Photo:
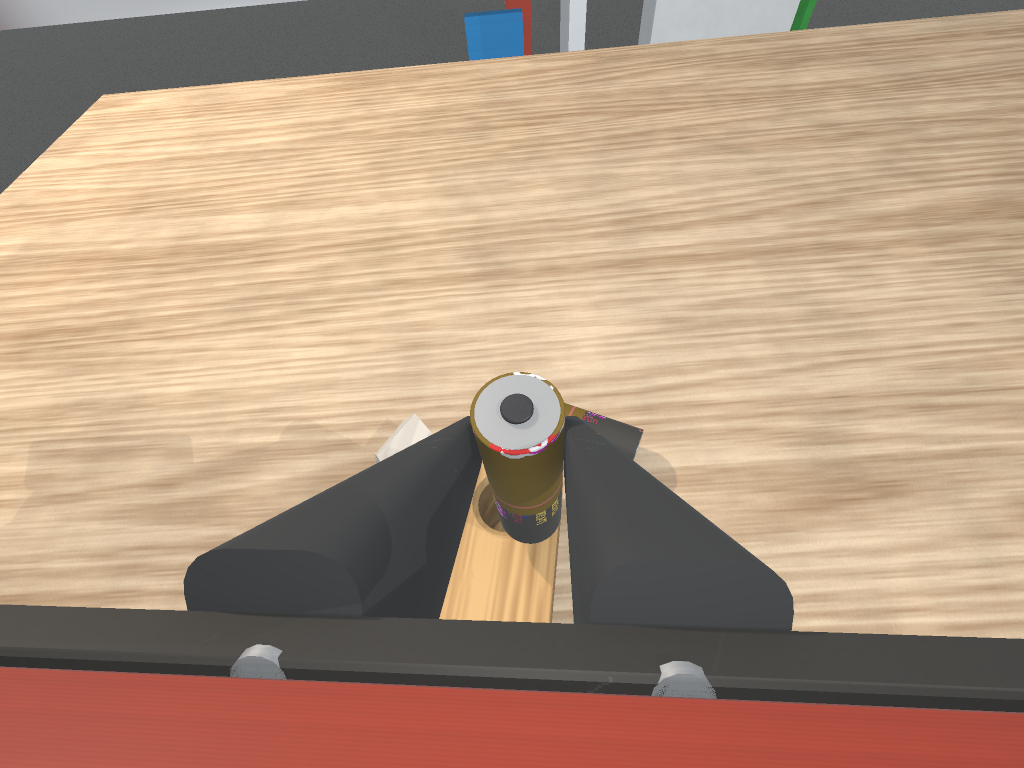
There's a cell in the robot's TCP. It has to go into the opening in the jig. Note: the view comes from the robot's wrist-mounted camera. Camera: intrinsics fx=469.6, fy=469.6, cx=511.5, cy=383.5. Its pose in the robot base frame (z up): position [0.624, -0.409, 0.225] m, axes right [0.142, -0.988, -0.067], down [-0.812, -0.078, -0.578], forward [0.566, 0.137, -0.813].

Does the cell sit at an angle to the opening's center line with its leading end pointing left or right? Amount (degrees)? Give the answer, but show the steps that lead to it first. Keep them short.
Leading end at (530, 512)
50 mm back along its center line: (522, 449)
If it were straight, that would be at (523, 443)
The difference has a component of 2.2 px left
At about 3.91 px/mm, that's 2.2 / 3.91 = 0.6 mm
Its rear end leans asin(0.6 / 50) = 1° that way, so its leading end points right
=> Right, 1°
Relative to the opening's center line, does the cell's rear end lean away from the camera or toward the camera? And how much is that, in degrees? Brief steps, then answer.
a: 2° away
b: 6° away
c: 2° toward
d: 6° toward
If it were straight, the cell would be seen about 20° from end-on
It's seen about 18° from end-on
Its rear end leans 20 - 18 = 2° toward the camera, so its leading end points away from the camera
=> c
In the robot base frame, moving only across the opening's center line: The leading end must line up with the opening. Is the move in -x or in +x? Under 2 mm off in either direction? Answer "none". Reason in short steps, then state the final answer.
Move right ≈ -7.9 mm, along [0.28, -0.96, 0.00]
Move away from the camera ≈ 9.4 mm, along [0.96, 0.28, 0.00]
x: -7.9 × 0.28 + 9.4 × 0.96 = 6.8 mm
=> +x
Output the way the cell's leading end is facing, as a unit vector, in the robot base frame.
[0.03, 0.00, -1.00]
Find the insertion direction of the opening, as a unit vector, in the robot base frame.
[0.00, 0.00, -1.00]
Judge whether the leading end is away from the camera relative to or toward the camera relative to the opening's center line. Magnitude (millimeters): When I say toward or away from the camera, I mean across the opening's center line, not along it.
Toward, 9.4 mm
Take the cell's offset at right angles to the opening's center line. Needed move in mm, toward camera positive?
-9.4 mm
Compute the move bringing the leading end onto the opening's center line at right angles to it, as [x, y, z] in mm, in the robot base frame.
[6.8, 10.2, 0.0]
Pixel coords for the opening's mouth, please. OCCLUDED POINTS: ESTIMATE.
(506, 501)
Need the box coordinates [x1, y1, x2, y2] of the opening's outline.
[477, 474, 534, 530]
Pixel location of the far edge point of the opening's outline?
(502, 475)
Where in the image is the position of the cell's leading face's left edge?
(500, 517)
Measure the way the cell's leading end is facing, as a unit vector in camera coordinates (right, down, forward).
[0.07, 0.55, 0.83]
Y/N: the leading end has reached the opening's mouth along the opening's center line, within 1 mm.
No
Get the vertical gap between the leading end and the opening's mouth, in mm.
10.0 mm
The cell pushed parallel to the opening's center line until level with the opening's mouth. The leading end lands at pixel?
(531, 522)
